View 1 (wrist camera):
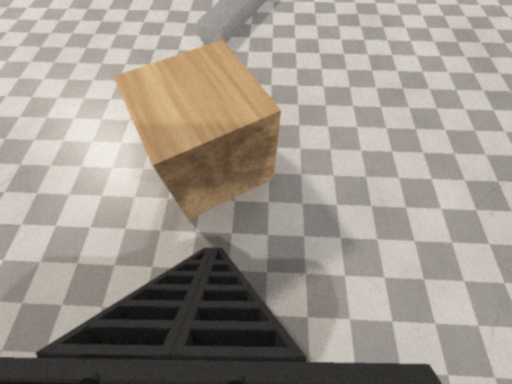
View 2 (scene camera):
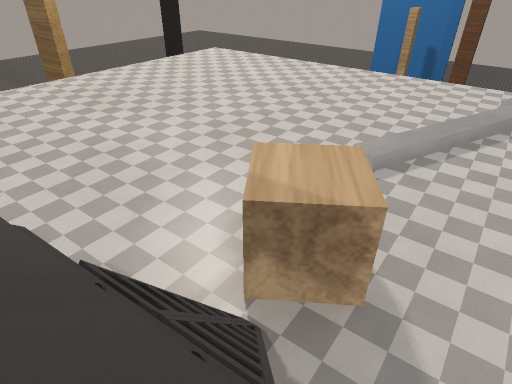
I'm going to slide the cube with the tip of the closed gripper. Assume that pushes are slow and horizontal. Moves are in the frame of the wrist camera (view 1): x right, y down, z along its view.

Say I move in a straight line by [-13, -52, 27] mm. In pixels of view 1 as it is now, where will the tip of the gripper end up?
[199, 160]

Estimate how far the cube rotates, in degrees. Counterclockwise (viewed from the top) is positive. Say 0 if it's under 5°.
-19

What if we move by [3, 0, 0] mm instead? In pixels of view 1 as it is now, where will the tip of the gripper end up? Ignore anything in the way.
[218, 259]
